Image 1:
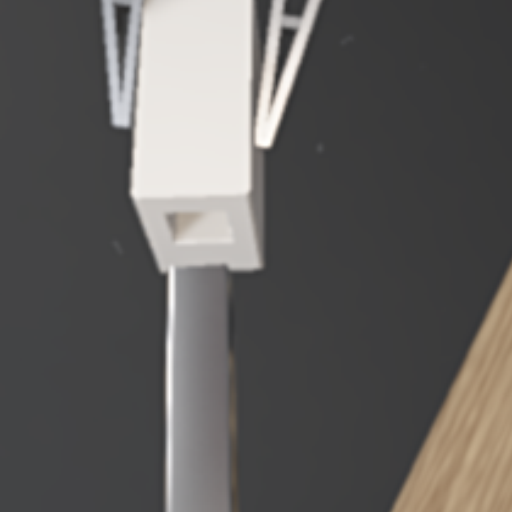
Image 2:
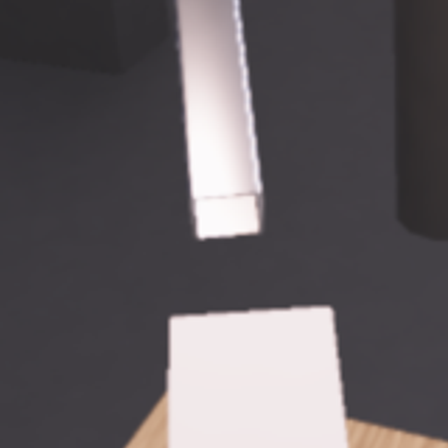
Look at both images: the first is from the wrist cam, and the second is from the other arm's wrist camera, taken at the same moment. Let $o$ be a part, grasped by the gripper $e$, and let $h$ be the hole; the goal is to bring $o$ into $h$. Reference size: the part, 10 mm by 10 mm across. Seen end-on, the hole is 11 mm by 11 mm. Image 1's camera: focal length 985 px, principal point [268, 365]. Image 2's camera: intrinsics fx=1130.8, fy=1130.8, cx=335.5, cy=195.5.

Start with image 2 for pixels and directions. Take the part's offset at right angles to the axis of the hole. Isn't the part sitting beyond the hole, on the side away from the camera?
No

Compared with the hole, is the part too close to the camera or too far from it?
Too close

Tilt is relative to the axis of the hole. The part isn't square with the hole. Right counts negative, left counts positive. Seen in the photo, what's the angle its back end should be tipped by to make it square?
-2°

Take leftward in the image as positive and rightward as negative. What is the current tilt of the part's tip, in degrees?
-2°

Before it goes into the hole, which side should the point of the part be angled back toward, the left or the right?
It should be angled back toward the left.

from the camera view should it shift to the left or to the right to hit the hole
to the right

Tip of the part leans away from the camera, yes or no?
Yes

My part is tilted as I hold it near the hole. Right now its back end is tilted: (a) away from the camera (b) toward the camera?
b

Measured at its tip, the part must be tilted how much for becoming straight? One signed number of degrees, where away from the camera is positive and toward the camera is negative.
-5°
